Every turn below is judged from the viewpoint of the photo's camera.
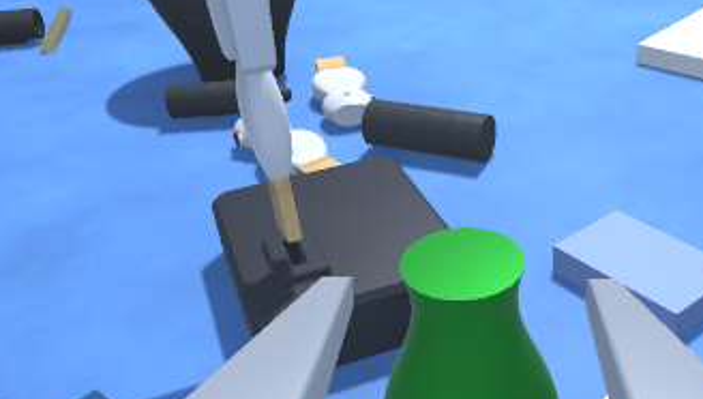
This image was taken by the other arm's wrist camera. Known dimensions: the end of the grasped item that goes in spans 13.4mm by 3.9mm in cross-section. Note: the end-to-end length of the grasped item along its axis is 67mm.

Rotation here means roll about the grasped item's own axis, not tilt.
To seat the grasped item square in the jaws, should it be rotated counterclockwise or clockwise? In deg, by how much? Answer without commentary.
0 degrees
